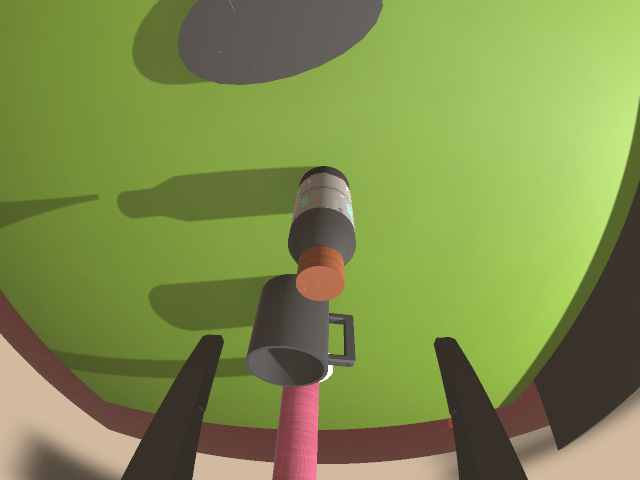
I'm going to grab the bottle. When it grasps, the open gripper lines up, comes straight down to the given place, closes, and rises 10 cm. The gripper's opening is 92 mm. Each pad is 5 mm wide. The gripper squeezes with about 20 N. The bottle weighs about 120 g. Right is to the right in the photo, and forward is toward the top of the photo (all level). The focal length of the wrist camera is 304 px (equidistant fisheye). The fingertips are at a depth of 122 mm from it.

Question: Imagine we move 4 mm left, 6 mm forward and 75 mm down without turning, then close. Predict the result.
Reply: The fingers miss it, and close on air.

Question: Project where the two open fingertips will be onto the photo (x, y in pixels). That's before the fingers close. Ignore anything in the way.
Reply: [247, 230] and [399, 231]

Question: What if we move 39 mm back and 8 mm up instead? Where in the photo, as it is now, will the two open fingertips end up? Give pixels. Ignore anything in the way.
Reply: [237, 393] and [416, 395]

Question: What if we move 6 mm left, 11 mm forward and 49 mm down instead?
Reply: [232, 249] and [407, 250]

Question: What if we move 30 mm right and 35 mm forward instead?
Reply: [283, 283] and [524, 280]

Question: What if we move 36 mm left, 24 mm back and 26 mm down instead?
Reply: [185, 320] and [347, 328]
